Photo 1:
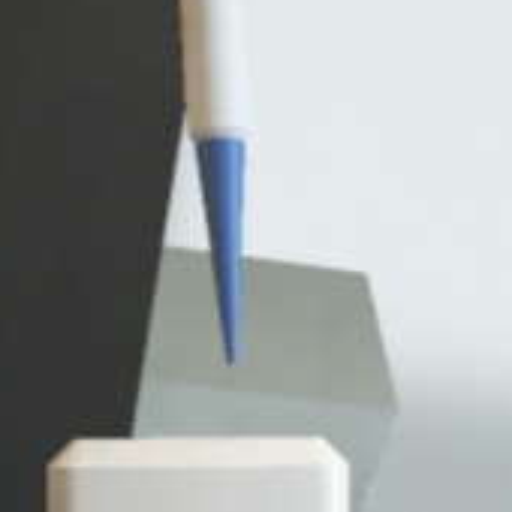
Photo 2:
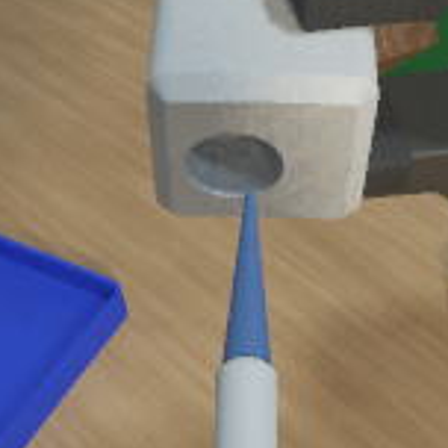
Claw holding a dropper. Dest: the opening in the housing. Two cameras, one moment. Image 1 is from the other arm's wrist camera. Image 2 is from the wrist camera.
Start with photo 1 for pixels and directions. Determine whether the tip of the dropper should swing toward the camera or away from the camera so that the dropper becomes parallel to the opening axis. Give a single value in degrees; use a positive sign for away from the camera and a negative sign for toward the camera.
0
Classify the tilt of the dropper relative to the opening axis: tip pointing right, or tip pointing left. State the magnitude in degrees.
right, 3 deg
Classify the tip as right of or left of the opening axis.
right
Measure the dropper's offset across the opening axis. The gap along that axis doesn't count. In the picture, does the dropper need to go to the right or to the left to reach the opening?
It needs to go to the left.
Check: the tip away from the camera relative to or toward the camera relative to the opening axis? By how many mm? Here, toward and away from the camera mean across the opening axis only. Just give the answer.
toward, 2.0 mm
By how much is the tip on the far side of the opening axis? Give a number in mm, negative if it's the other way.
-2.0
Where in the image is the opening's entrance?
(190, 440)
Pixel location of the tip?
(232, 363)
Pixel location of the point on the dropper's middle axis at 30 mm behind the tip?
(215, 76)
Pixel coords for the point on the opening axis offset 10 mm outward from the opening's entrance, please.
(190, 341)
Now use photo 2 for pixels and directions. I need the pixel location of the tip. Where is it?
(250, 192)
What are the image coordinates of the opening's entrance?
(234, 166)
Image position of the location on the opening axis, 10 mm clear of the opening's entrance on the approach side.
(231, 230)
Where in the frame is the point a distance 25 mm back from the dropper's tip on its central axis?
(246, 386)
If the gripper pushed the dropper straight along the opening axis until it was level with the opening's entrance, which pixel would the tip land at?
(251, 144)
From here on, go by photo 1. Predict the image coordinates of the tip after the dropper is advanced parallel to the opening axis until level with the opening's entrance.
(232, 439)
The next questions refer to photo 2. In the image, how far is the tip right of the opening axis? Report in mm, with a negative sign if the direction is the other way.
2.0
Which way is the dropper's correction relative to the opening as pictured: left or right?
Left
